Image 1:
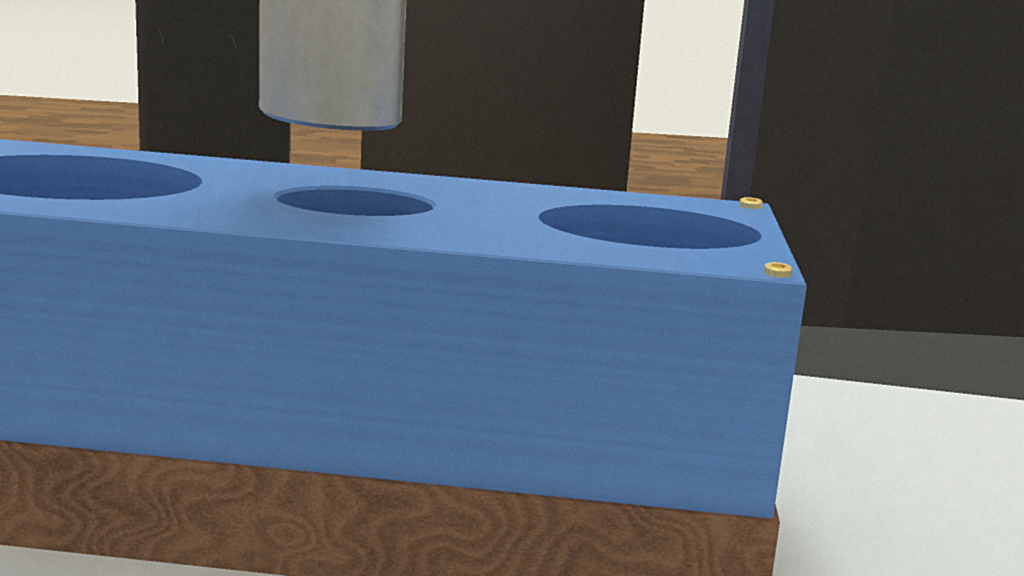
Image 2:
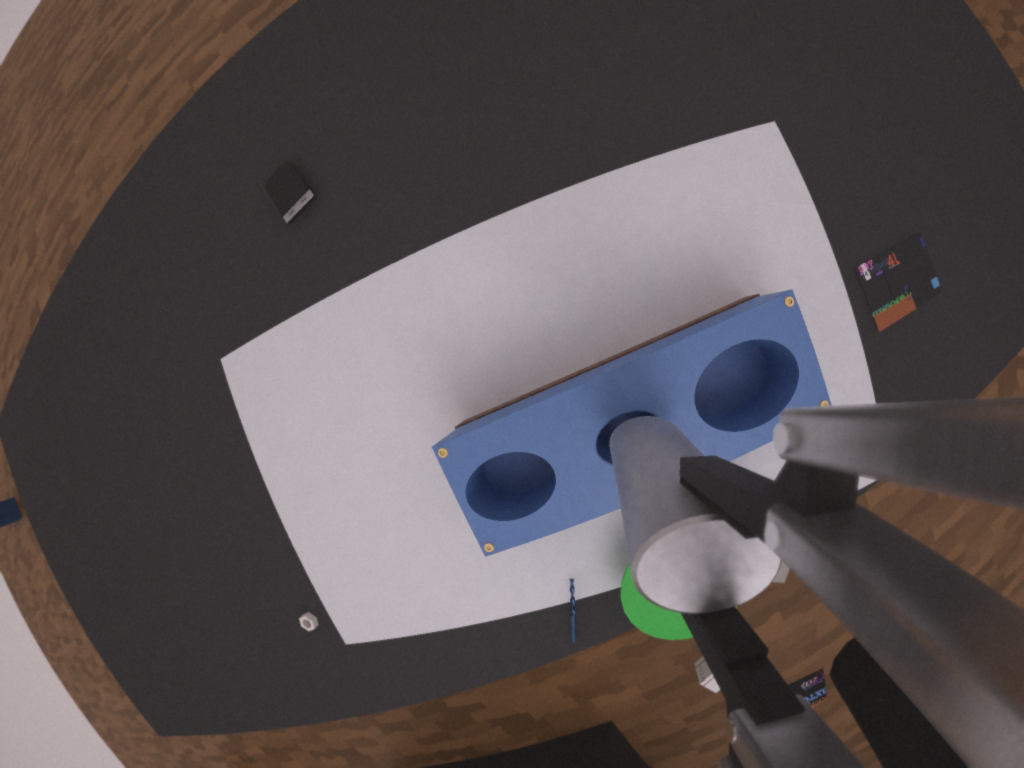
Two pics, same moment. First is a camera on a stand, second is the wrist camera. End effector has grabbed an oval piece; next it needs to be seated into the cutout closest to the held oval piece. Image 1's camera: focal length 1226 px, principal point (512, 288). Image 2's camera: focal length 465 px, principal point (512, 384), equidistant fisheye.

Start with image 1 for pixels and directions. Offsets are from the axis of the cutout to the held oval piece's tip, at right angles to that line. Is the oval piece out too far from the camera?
Yes

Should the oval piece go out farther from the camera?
No

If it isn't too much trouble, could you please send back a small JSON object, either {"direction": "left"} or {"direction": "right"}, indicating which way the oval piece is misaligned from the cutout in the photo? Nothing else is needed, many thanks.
{"direction": "left"}
